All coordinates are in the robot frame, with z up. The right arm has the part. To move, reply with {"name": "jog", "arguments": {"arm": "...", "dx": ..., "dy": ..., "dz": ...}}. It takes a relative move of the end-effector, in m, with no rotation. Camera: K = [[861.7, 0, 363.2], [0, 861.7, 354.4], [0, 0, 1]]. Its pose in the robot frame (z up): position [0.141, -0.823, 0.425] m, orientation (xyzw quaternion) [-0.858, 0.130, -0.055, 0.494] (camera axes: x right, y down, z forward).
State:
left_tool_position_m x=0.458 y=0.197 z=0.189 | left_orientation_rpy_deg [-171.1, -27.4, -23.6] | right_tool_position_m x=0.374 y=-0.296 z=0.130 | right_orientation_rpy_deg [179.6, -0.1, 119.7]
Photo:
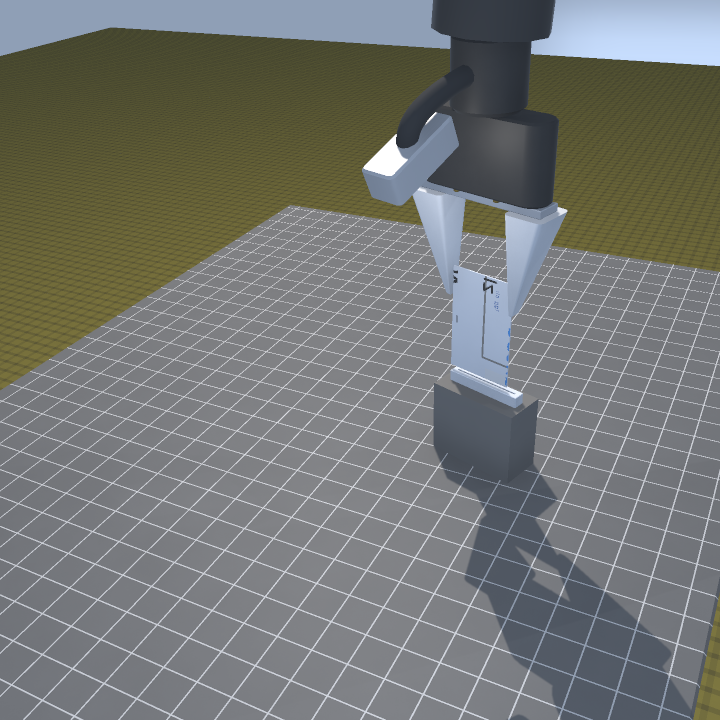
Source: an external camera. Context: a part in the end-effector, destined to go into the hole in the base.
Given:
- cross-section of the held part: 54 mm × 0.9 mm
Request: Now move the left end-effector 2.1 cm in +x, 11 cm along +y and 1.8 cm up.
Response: {"name": "jog", "arguments": {"arm": "left", "dx": 0.021, "dy": 0.110, "dz": 0.018}}
